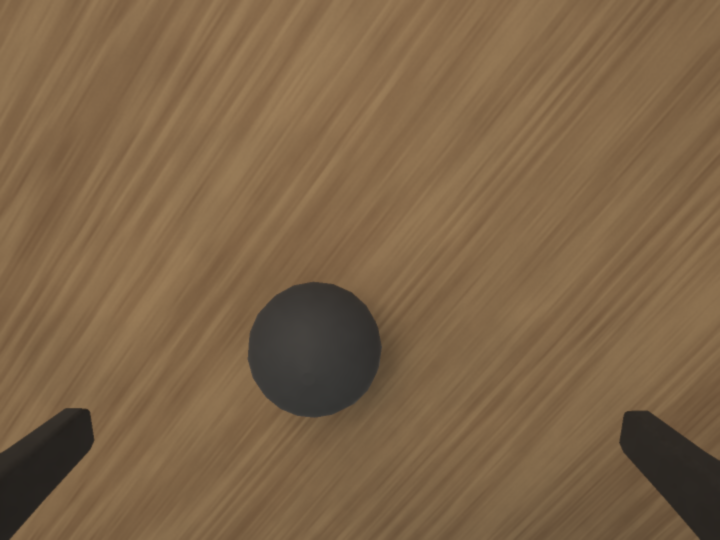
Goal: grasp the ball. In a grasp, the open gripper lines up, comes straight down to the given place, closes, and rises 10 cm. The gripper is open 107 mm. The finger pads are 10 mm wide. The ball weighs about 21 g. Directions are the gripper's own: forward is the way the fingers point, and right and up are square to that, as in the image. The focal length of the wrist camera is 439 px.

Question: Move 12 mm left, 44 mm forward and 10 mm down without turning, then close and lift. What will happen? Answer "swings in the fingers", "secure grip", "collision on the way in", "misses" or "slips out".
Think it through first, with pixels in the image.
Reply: Open fingertips: [141, 371] and [493, 372]
Their height above the table: 25 mm
Way in: clear.
The fingers overlap it by 16 mm from their tips.
Width at the pads: 38 mm
Once gripped, the pads press on it about 15° from head-on.
Weight: about 21 g
Center of mass: [315, 347], 6 mm horizontally from the middle of where it's gripped
The pads can hold that.
Answer: secure grip

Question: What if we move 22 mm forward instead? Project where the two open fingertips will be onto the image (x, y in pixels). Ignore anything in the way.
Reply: [145, 374] and [569, 376]

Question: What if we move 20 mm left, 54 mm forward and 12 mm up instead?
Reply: [124, 293] and [463, 295]

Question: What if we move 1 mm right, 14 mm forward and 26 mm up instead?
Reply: [120, 285] and [608, 288]

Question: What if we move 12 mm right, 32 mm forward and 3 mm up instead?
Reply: [206, 348] and [598, 350]
